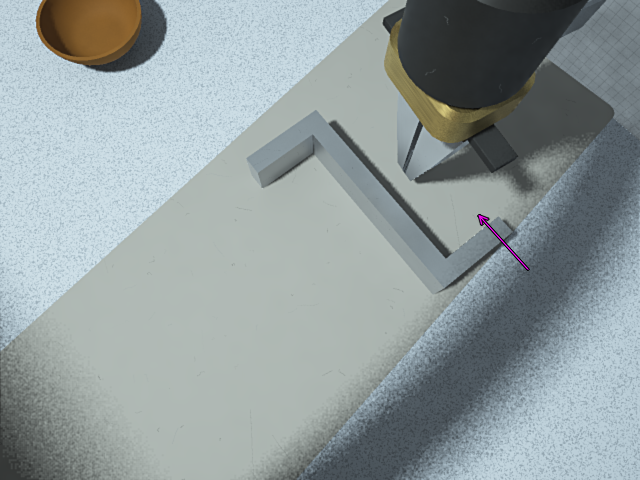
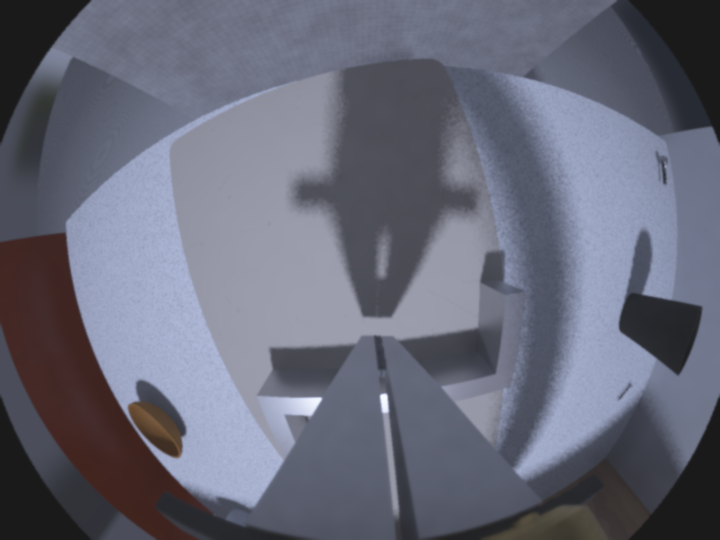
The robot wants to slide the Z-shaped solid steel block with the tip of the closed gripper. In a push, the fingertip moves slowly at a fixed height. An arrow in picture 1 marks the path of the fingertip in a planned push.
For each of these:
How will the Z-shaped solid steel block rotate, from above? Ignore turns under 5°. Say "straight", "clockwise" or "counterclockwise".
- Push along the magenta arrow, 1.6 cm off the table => counterclockwise
